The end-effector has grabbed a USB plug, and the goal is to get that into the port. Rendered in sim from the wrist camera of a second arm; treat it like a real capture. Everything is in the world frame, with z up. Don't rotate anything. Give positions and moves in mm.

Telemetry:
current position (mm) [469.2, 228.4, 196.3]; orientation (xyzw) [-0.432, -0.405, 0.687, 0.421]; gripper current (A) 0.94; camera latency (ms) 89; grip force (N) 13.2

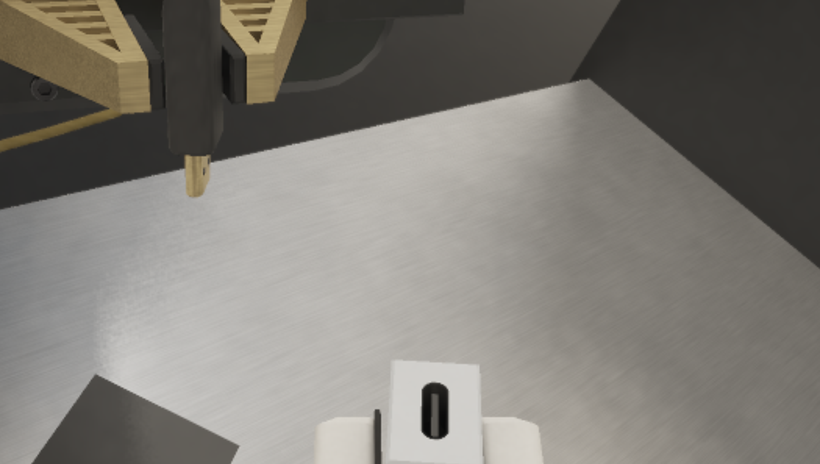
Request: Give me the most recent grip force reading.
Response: 13.2 N
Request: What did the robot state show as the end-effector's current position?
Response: [469.2, 228.4, 196.3]
